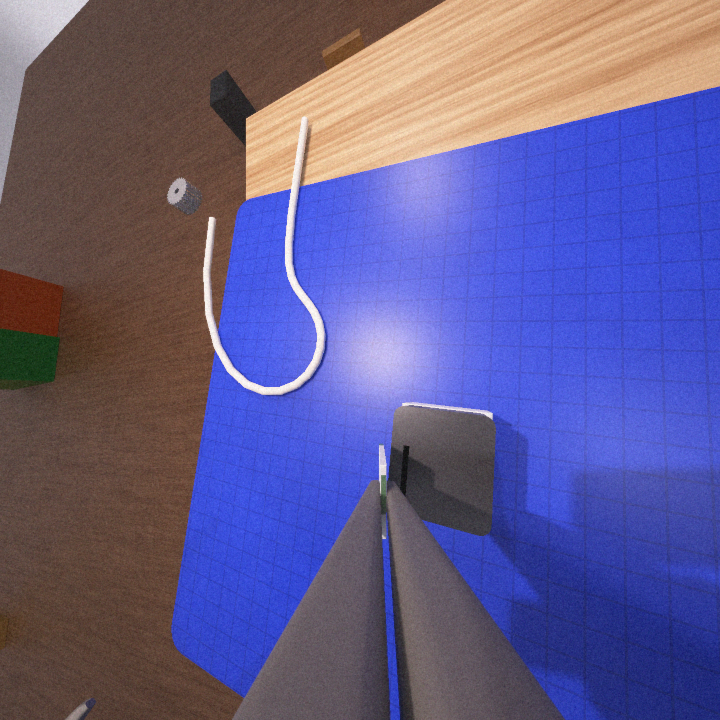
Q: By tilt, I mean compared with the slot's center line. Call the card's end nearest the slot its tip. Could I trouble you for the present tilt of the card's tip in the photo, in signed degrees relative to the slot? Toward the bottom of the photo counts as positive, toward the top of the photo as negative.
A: -4°
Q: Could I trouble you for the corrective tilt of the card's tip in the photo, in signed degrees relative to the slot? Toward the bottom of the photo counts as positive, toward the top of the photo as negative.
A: +4°
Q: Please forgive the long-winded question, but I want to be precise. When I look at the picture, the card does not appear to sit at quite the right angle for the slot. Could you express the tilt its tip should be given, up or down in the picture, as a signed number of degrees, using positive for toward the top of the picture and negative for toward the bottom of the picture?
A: -4°
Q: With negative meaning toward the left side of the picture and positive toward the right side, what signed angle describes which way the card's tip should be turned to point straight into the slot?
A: +18°
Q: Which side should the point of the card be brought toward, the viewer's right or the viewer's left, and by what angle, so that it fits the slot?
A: The viewer's right, 18°
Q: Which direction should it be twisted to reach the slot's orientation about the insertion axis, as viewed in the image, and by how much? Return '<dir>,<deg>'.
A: clockwise,5
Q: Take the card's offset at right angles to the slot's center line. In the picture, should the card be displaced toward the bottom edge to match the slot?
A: Yes
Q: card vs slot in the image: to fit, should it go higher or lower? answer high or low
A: low
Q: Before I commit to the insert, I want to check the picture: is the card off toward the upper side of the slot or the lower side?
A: It's off toward the upper side in the picture.
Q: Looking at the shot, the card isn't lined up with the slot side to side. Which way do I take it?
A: Right
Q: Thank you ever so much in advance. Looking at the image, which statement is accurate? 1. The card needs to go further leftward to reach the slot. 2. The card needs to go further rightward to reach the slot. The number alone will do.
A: 2
